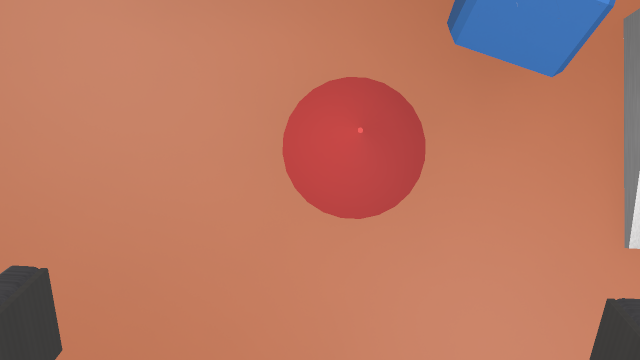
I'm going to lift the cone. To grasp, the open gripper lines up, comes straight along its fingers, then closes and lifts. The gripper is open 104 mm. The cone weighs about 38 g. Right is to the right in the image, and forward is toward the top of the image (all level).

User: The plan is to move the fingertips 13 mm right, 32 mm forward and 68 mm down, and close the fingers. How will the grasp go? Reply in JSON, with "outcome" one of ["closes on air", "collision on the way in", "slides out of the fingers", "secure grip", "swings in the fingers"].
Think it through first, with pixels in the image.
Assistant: Open fingertips: (208, 173) and (521, 189)
Their height above the table: 45 mm
Way in: clear.
Between the pads: nothing. They close 12 mm short of it.
Answer: {"outcome": "closes on air"}

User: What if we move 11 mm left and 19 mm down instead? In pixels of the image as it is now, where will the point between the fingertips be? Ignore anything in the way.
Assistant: (276, 306)

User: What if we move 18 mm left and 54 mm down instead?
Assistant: (265, 285)

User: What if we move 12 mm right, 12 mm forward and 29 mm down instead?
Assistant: (371, 252)
